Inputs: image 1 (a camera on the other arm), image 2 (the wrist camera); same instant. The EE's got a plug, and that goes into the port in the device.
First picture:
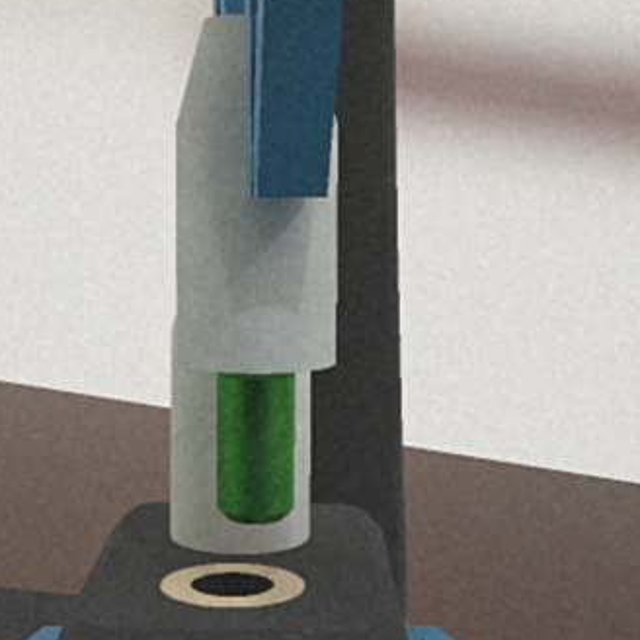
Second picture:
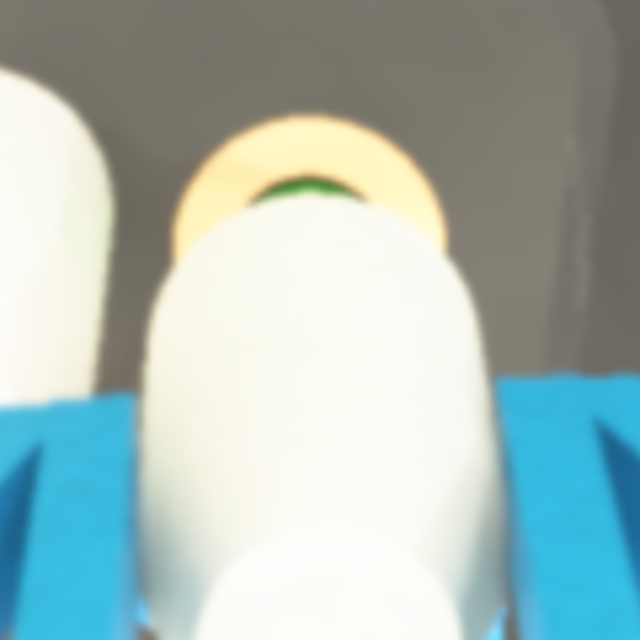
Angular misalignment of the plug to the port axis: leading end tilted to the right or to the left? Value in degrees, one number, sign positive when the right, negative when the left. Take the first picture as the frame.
0
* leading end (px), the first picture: [255, 517]
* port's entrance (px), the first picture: [232, 584]
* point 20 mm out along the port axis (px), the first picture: [232, 300]
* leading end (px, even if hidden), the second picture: [308, 248]
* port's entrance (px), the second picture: [309, 249]
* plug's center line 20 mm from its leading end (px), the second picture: [318, 457]
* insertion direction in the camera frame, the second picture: [0.02, -0.12, 0.99]
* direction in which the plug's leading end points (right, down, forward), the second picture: [0.02, -0.12, 0.99]
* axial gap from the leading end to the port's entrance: 5 mm
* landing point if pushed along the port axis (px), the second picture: [306, 208]
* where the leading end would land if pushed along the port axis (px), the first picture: [255, 583]

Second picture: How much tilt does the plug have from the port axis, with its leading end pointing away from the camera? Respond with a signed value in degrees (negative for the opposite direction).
0
